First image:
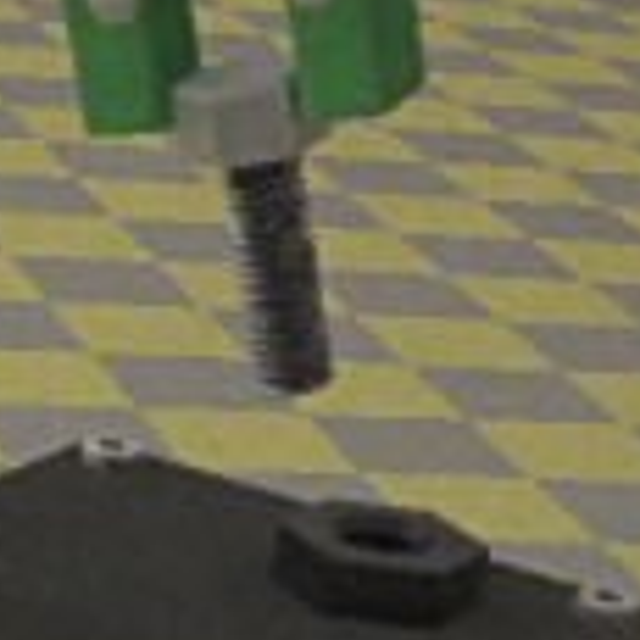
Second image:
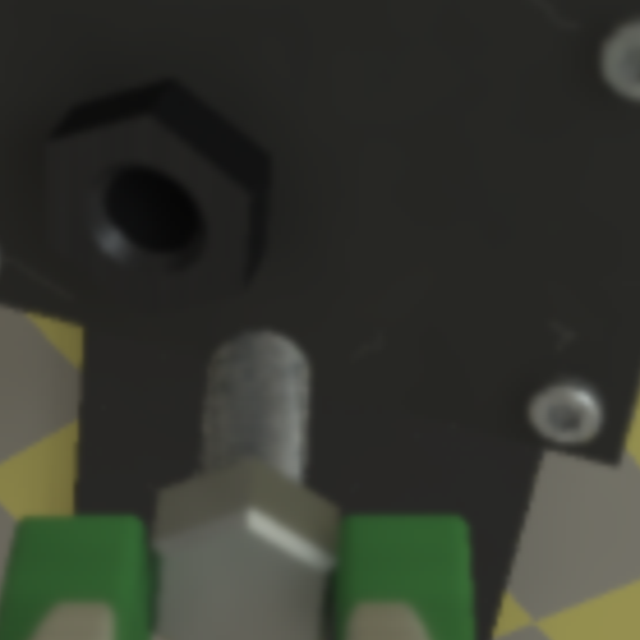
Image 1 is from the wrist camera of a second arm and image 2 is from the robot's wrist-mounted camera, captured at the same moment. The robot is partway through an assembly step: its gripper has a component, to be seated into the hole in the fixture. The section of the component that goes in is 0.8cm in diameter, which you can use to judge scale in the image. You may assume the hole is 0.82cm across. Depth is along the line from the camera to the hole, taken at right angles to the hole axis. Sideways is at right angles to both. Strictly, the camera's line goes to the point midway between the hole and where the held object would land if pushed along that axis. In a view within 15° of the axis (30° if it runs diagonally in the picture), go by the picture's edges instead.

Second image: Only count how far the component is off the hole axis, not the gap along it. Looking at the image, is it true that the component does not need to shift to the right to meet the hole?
Yes
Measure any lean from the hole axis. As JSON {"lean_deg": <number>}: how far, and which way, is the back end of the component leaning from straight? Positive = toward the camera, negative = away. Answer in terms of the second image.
{"lean_deg": 14}
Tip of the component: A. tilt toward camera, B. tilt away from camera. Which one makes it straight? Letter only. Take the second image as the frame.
A
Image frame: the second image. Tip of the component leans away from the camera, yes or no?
Yes
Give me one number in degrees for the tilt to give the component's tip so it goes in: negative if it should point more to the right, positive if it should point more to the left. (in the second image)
-11°
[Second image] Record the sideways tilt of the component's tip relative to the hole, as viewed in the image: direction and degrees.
Left, 11°
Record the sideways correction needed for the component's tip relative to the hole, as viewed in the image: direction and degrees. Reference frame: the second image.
Right, 11°
